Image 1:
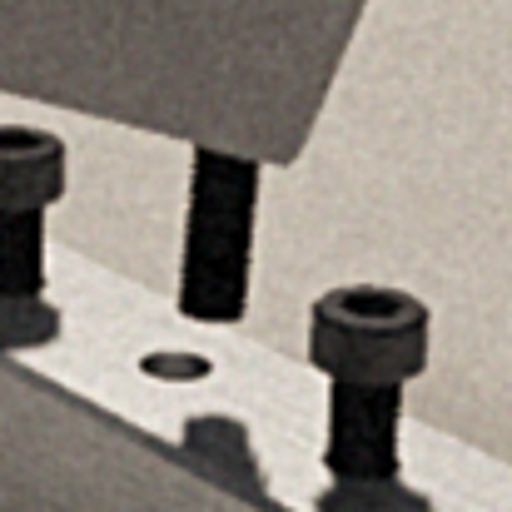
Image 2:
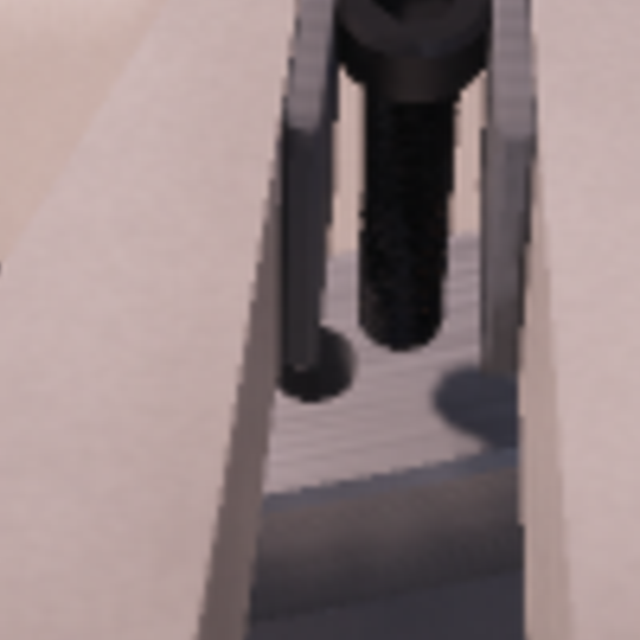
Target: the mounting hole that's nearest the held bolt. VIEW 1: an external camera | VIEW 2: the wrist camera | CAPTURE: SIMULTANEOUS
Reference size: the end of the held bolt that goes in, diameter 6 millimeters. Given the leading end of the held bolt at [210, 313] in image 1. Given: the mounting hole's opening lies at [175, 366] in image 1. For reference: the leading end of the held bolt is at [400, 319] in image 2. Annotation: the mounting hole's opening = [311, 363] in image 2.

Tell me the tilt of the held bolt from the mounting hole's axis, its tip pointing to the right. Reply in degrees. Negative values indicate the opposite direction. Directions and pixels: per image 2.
+2.6
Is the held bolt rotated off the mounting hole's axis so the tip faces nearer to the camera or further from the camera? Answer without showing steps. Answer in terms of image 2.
Nearer
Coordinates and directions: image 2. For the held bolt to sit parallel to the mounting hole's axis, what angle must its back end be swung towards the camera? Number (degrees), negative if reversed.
+4.7
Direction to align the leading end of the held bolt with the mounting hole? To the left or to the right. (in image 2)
Left
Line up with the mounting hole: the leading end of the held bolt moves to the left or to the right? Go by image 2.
Left
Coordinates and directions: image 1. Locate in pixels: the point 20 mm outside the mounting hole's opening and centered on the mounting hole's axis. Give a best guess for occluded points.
[184, 144]
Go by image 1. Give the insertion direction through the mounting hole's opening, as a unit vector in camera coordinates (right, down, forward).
[0.00, 0.92, 0.40]
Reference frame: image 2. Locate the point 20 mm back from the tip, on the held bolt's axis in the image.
[408, 141]
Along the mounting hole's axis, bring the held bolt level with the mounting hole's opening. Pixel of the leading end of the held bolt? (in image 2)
[394, 367]
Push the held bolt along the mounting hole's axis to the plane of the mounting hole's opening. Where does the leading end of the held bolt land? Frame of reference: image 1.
[207, 394]
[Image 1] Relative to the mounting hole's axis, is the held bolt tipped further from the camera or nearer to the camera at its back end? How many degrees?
4.3° further
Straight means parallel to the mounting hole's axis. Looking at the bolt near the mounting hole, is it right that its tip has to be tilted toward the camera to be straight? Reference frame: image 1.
No
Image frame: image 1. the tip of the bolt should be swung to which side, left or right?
right
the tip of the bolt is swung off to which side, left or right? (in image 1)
left
